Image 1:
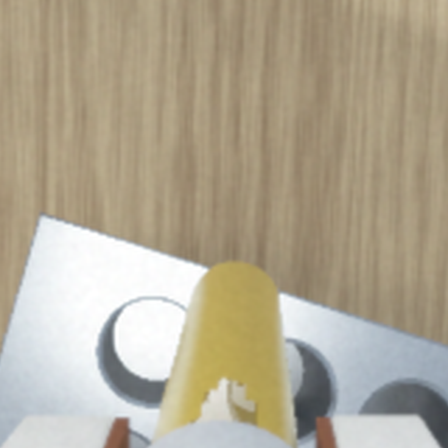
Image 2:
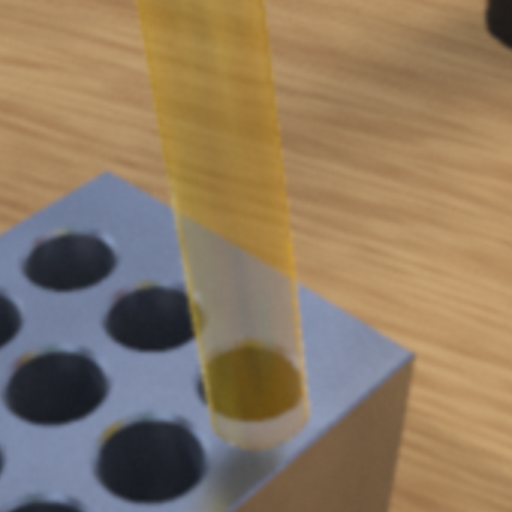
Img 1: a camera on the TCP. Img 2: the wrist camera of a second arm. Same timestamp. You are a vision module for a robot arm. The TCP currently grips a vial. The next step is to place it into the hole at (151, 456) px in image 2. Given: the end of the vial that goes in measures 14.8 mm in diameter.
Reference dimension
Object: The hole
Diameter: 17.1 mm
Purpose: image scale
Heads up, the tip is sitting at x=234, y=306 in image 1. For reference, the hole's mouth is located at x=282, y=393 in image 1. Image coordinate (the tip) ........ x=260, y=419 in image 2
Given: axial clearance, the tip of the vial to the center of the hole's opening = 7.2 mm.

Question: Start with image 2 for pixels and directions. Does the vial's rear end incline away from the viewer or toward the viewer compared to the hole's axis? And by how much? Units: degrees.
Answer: 7.7° away
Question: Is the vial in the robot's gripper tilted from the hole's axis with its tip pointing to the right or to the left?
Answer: Right
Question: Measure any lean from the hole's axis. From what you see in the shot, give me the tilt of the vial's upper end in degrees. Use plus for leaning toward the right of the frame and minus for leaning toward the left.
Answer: -6.8°
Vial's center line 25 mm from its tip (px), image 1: x=232, y=341
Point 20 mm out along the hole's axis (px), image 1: x=294, y=406
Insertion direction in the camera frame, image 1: [-0.07, -0.16, 0.98]
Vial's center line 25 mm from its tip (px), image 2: x=241, y=282
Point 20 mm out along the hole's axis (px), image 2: x=143, y=366
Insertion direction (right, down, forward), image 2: [0.01, 0.67, 0.74]
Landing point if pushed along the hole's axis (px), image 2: x=259, y=450
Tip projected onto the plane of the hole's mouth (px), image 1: x=232, y=305
